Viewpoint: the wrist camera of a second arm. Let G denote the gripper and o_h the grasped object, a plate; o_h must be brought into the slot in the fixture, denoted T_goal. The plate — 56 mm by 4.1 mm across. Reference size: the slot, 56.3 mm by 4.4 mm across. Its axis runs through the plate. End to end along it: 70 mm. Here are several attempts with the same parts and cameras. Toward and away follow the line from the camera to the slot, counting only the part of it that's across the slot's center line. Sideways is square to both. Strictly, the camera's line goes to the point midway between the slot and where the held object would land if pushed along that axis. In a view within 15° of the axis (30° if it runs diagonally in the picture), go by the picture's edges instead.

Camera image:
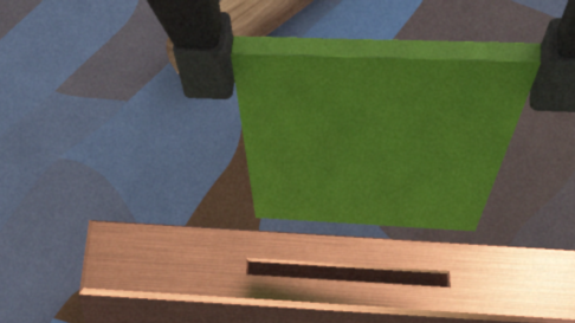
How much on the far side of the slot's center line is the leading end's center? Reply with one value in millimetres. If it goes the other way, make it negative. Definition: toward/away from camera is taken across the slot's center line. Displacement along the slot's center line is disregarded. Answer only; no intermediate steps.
3.4
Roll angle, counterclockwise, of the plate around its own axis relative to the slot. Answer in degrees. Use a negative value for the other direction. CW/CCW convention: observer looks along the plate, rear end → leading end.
-5
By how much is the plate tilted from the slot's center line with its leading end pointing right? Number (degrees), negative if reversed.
6
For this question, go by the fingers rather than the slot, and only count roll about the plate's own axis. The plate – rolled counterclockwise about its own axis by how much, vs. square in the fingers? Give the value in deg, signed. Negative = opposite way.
0
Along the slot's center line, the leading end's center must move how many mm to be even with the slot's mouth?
22.7 mm

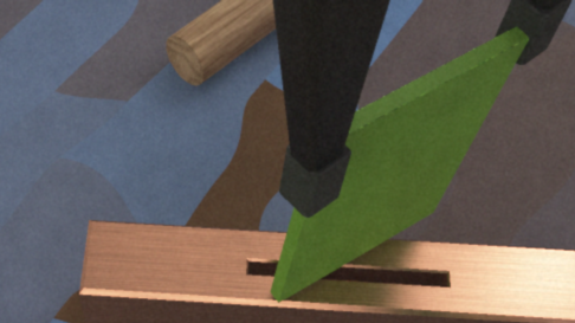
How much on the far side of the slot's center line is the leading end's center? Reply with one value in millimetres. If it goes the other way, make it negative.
6.8
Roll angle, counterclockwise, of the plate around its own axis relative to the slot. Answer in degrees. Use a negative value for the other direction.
37
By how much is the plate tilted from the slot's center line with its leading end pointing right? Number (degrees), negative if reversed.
-2
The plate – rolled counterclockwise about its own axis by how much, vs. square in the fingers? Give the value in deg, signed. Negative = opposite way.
-6
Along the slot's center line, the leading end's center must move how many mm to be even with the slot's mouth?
0.7 mm

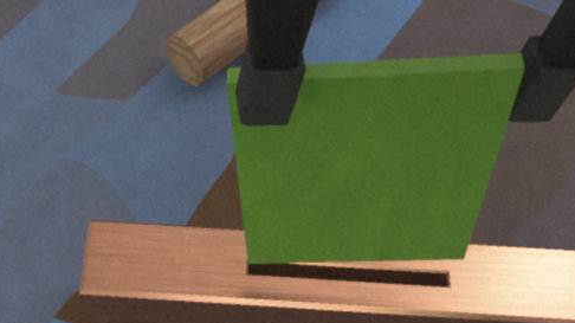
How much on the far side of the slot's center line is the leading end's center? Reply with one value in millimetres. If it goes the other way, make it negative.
-3.7
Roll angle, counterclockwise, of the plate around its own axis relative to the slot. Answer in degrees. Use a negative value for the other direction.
1
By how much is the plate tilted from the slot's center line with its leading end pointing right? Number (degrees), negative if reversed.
7
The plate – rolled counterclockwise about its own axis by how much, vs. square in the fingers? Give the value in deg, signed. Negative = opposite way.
-9
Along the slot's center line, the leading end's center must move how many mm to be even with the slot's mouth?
15.1 mm
